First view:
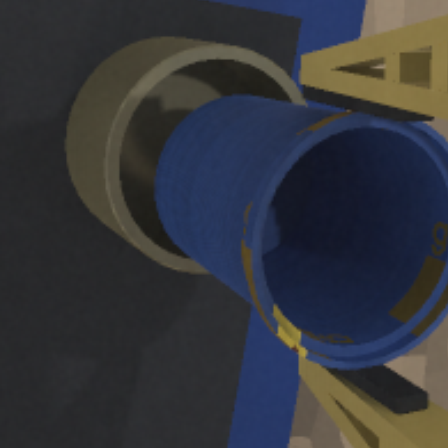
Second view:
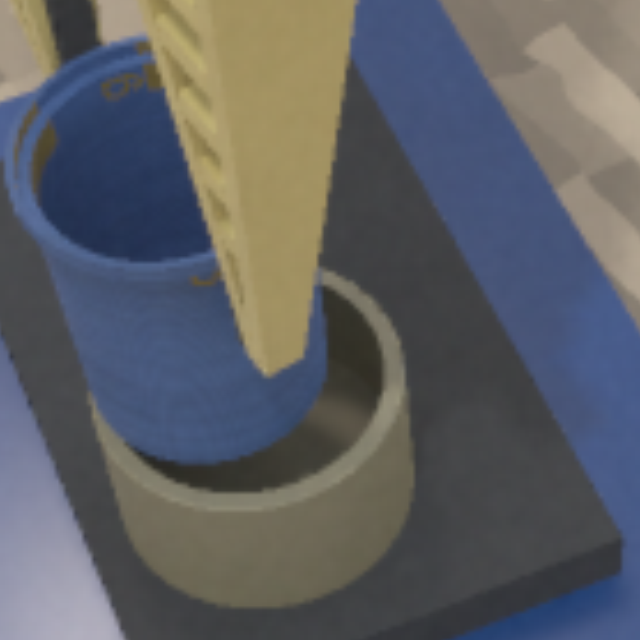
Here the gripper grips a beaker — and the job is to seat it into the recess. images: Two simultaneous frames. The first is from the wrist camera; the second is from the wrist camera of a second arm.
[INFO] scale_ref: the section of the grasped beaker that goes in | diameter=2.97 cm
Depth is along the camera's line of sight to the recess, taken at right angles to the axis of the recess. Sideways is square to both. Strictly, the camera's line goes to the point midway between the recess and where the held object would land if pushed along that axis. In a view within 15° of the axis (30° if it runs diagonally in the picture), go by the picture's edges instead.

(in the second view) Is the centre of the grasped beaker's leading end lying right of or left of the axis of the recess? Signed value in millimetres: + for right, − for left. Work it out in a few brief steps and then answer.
Leading end at [208, 364], recess at [246, 378]
Gap along the axis ≈ 1.3 mm
Pushed straight in, it lands at [209, 371]
Its miss has a component of 34.5 px left
Scale that way ≈ 8.02 px/mm
Offset = 34.5 / 8.02 = 4.3 mm
Final answer: -4.3
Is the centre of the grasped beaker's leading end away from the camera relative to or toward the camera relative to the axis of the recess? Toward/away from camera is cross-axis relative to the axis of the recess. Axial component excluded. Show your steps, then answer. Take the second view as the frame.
The second view: leading end at [208, 364], recess at [246, 378]
The first view: leading end at [236, 181], recess at [216, 160]
Let g be the gap along the axis, d the offset away from the second view's camera, and s the offset to the right in the second view
s ≈ -4.3 mm
In the second view it looks 2.5 mm out along the axis: 0.61 g + 0.8 d + 0.01 s = 2.5
In the first view it looks 1.9 mm across the axis (down is positive): 1.0 d + 0.06 s = 1.9
Solving: g = 1.3 mm, d = 2.2 mm
Final answer: away
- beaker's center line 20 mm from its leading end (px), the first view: [294, 207]
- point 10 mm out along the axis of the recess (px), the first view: [242, 171]
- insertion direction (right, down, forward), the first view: [-0.37, -0.08, 0.92]
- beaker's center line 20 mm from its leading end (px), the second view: [186, 262]
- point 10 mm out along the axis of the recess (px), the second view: [237, 328]
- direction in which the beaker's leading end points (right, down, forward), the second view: [0.05, 0.54, 0.84]
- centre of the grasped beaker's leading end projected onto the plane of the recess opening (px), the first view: [233, 179]
